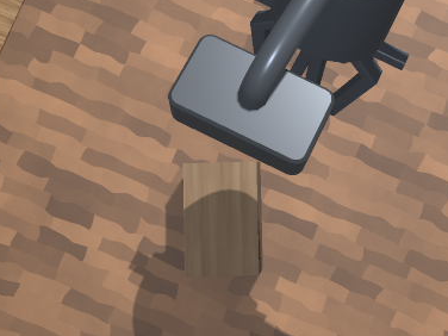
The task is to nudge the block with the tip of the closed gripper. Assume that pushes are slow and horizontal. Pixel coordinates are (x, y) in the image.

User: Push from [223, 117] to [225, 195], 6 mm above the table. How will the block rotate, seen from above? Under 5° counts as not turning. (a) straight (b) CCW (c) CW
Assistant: a
